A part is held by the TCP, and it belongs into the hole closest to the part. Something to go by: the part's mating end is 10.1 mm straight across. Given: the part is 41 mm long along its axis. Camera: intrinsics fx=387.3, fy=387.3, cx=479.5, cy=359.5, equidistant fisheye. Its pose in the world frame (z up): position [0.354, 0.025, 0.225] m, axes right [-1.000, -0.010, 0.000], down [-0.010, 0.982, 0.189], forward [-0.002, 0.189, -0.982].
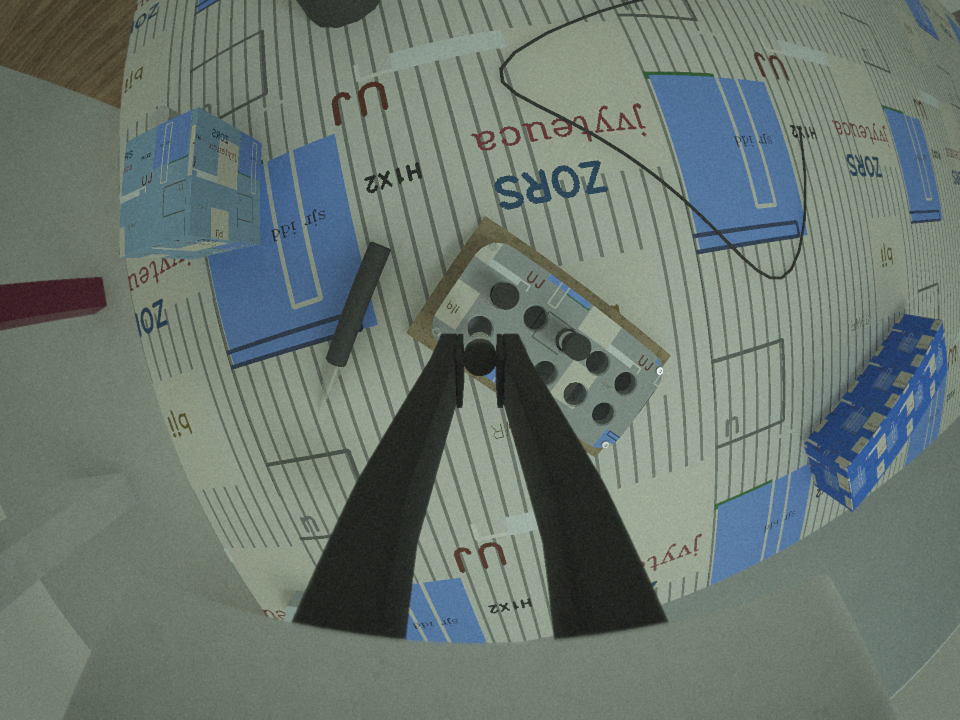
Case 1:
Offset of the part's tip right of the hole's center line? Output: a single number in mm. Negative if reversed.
0
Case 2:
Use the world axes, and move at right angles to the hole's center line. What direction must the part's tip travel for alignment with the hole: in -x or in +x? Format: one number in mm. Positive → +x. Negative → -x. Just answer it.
0
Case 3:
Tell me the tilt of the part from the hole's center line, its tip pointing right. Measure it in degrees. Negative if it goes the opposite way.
0
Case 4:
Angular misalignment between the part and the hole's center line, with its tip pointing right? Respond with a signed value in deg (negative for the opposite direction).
0
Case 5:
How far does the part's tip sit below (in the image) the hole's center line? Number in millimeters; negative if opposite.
4
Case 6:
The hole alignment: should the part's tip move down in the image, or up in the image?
up
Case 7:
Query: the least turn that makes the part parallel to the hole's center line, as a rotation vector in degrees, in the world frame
[0, 0, 0]
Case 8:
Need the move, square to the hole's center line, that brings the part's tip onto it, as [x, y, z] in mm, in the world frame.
[0.2, -4.2, 0.0]
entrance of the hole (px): (479, 328)
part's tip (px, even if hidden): (480, 342)
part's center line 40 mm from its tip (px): (480, 359)
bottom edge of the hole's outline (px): (479, 341)
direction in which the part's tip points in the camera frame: [0.00, -0.19, 0.98]
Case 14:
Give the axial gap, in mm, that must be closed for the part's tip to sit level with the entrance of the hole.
Unclear from nearly end-on: about 3 to 23 mm. A look from the side would settle it.
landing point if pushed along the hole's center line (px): (480, 336)
